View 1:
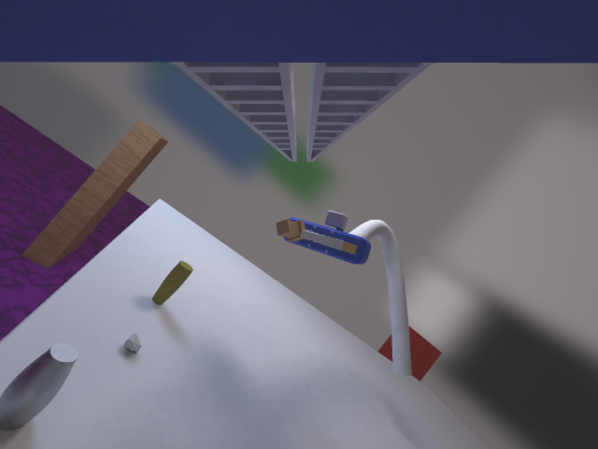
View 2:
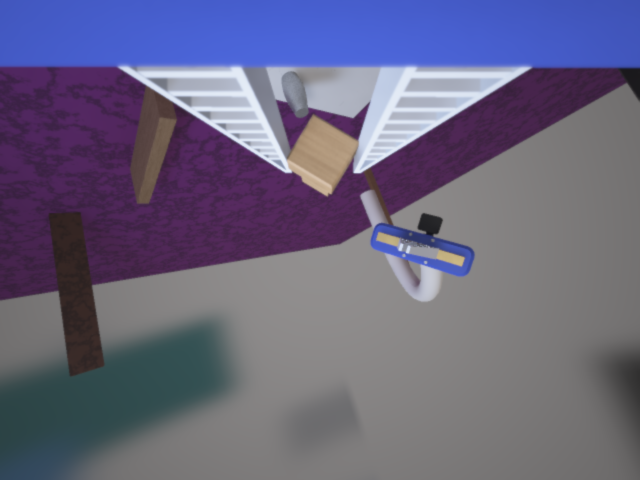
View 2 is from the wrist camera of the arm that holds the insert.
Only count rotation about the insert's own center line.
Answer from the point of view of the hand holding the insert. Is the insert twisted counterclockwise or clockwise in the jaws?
clockwise
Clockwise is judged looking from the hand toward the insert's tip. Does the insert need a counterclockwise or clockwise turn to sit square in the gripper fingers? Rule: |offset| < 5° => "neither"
counterclockwise
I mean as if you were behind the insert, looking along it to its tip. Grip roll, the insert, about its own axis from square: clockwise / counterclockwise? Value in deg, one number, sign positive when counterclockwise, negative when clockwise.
-31
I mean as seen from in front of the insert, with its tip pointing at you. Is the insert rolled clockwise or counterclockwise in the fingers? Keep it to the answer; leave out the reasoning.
counterclockwise
